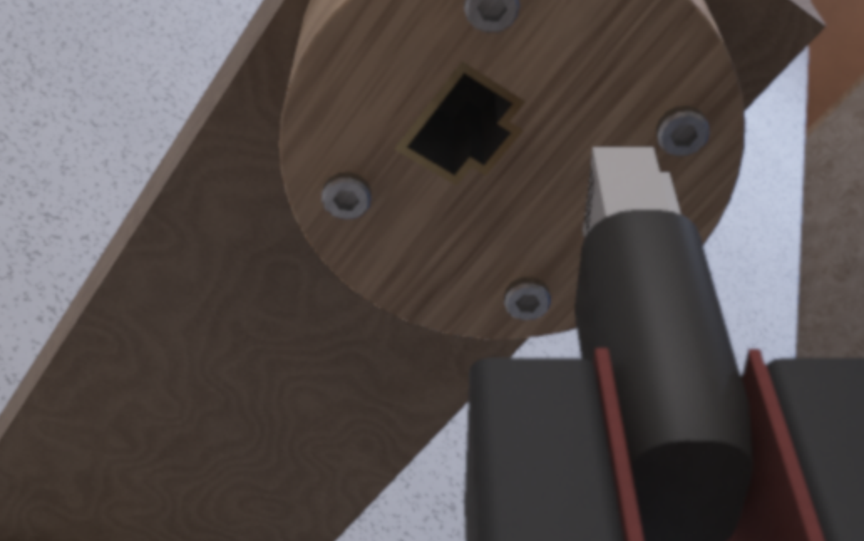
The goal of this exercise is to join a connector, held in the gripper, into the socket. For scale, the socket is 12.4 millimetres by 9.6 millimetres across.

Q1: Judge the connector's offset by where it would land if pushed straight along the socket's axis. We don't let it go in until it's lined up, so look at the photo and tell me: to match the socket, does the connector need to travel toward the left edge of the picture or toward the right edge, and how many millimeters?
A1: Toward the left edge, 17.2 mm

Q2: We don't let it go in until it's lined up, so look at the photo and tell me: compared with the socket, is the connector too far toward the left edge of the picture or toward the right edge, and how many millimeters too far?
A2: Toward the right edge, 17.2 mm

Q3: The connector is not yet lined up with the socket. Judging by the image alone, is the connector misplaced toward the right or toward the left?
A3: Toward the right

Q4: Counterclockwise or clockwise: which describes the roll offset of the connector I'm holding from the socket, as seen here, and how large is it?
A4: Counterclockwise, 34°.

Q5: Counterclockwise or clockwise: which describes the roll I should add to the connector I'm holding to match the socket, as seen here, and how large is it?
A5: Clockwise, 34°.

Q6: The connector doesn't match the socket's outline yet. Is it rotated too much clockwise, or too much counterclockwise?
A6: It's rotated too much counterclockwise.

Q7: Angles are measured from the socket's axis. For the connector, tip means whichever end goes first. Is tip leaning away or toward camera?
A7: toward

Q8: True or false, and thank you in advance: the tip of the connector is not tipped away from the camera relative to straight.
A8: True

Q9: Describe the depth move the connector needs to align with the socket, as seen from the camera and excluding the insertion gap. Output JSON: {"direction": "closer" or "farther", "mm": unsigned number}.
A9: {"direction": "closer", "mm": 3.6}
